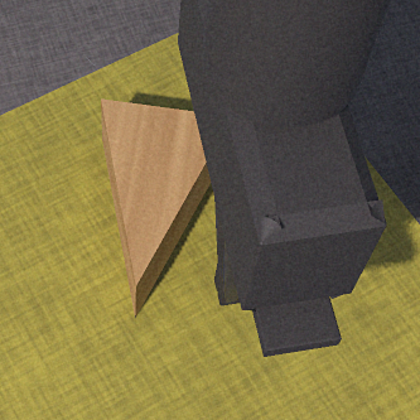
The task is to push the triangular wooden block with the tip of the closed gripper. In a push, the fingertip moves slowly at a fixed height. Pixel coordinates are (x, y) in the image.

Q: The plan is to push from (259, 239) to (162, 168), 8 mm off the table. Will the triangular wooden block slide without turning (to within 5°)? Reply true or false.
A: false
